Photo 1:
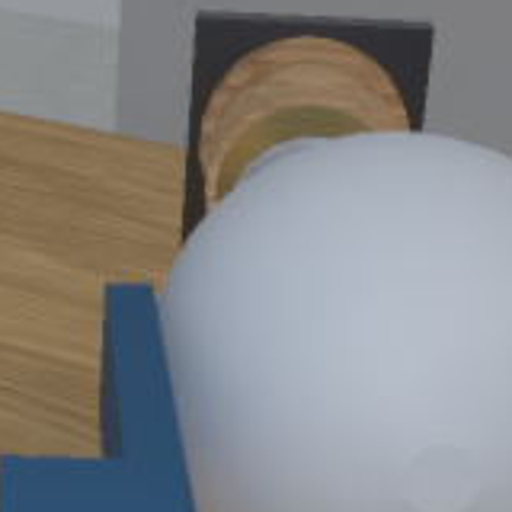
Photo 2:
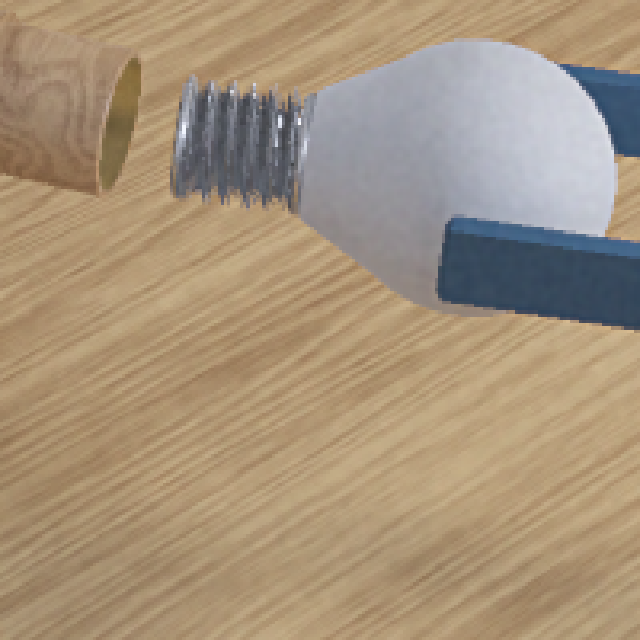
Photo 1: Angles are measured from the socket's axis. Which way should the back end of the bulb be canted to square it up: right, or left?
It should be canted left.

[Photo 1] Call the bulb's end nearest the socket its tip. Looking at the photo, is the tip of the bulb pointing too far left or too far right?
It's pointing too far left.

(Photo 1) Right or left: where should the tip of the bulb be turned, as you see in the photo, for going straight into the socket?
right
